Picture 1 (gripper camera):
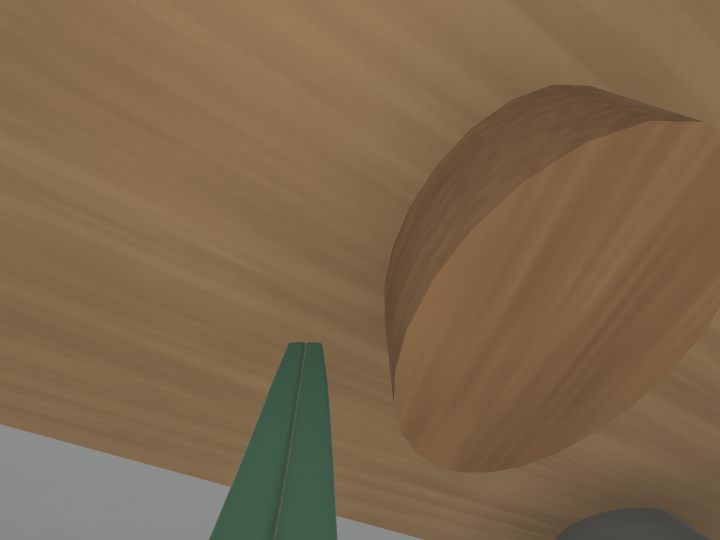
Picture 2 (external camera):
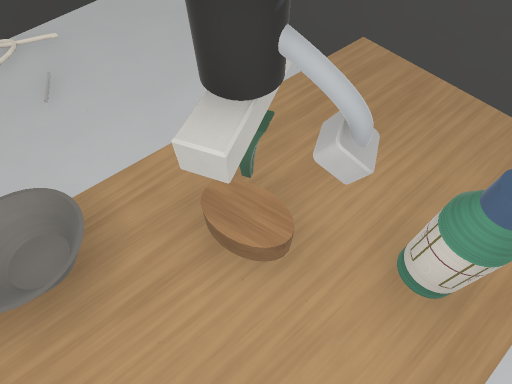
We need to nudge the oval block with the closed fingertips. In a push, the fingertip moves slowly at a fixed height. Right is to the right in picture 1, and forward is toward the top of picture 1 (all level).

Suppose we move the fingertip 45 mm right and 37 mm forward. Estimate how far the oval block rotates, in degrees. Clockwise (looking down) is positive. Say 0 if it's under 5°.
32
